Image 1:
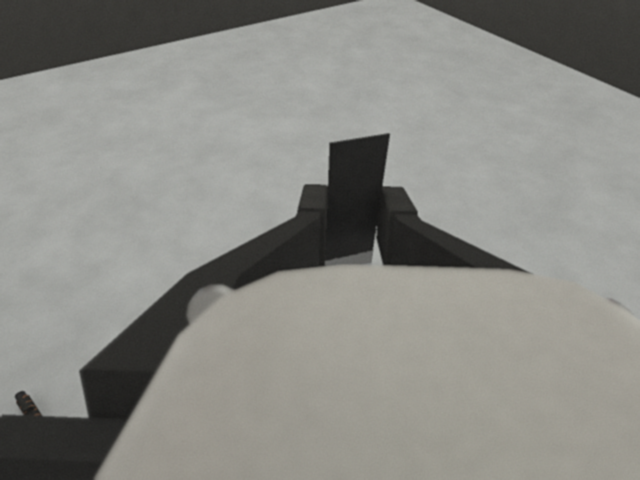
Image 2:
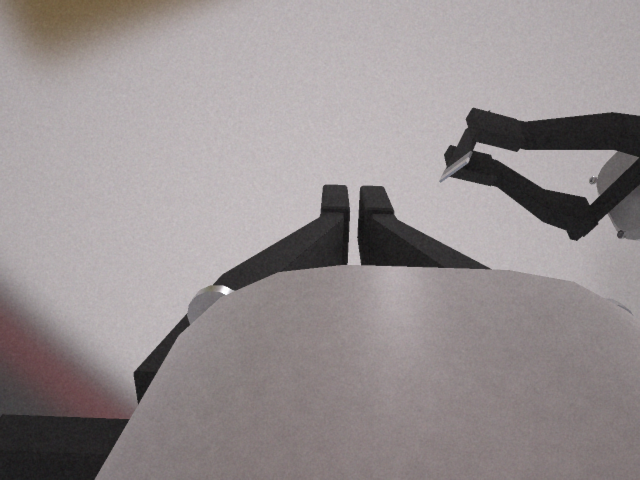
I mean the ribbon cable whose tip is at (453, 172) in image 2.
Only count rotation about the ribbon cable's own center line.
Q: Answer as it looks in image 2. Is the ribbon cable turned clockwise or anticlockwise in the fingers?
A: Clockwise
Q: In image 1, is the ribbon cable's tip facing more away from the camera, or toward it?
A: Away
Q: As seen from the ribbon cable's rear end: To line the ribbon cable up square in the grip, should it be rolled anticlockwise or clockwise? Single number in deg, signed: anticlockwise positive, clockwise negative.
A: -19
